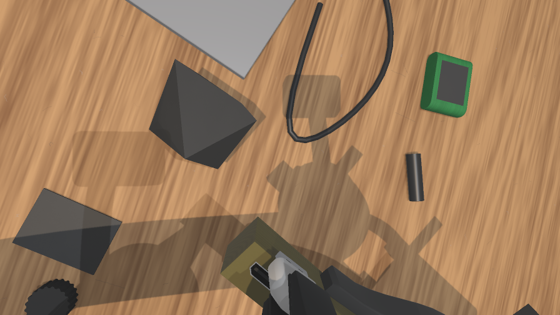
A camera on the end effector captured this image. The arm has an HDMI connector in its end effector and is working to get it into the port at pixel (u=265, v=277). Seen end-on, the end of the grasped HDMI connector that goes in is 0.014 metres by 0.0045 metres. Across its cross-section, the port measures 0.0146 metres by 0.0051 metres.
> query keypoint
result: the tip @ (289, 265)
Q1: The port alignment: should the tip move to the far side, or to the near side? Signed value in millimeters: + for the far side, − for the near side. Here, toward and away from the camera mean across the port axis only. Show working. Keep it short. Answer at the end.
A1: Tip at (289, 265), port at (265, 277)
Gap along the axis ≈ 1.7 mm
Pushed straight in, it lands at (289, 262)
Its miss has a component of 15.5 px to the near side
Scale that way ≈ 2.19 px/mm
Offset = 15.5 / 2.19 = 7.1 mm
So: 7.1
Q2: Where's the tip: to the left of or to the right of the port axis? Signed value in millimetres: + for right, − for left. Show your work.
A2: Tip at (289, 265), port at (265, 277)
Gap along the axis ≈ 1.7 mm
Pushed straight in, it lands at (289, 262)
Its miss has a component of 24.2 px right
Scale that way ≈ 2.53 px/mm
Offset = 24.2 / 2.53 = 9.6 mm
So: 9.6
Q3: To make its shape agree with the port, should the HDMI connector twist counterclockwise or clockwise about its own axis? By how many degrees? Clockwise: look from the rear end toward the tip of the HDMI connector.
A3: Clockwise, 2°
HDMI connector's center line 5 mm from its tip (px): (291, 271)
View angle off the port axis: 35°
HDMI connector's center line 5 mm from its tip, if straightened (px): (289, 272)
